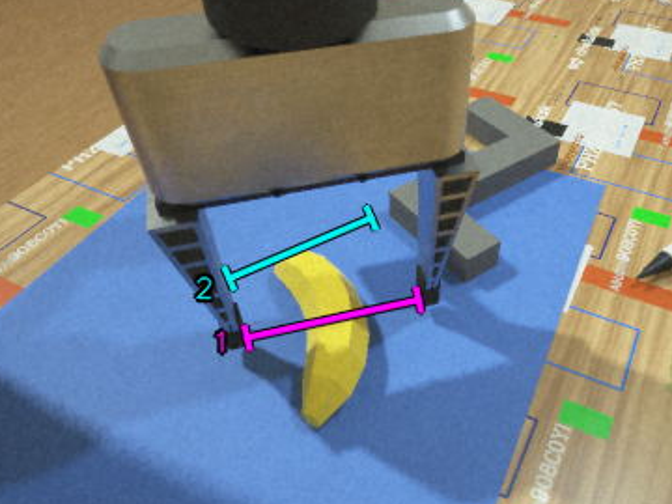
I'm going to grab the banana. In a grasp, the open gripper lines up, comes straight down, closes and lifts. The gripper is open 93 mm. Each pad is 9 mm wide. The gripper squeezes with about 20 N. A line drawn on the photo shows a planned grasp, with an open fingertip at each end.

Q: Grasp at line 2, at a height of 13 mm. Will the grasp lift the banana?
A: No
